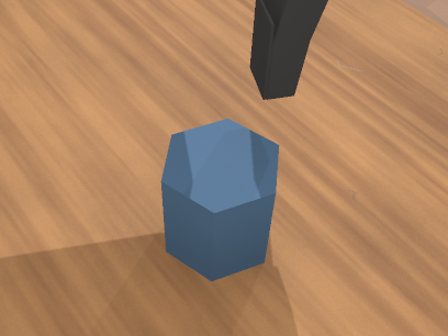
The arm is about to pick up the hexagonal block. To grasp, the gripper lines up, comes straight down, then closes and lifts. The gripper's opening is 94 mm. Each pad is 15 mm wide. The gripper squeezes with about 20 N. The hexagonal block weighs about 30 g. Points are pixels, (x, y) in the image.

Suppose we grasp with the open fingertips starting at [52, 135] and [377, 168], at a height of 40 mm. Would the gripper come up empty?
Yes
